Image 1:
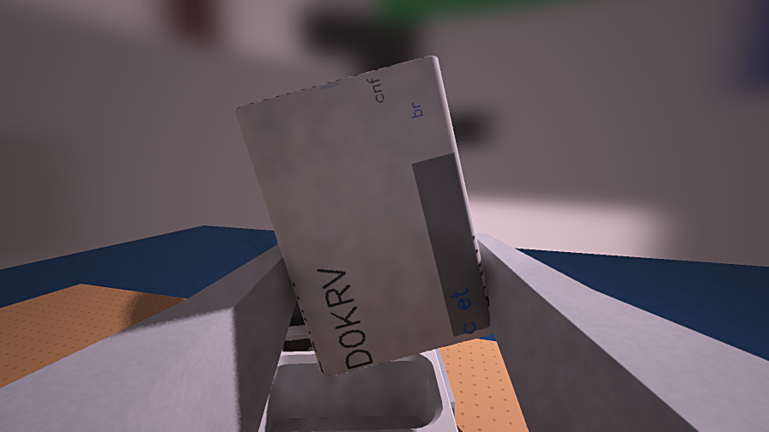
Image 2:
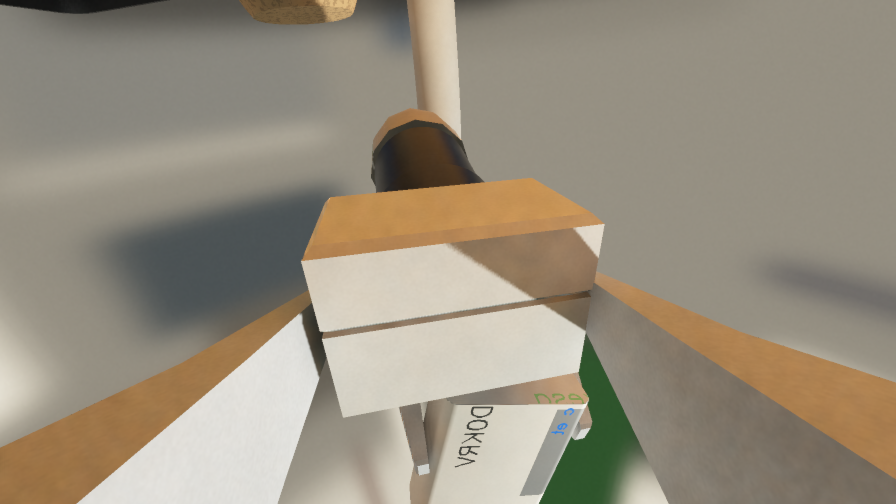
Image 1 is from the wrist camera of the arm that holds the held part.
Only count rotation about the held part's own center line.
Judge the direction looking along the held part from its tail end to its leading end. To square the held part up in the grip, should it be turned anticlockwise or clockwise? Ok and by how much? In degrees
Clockwise, 2°

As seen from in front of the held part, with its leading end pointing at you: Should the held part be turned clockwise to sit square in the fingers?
No

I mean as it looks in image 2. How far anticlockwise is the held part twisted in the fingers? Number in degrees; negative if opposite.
-2
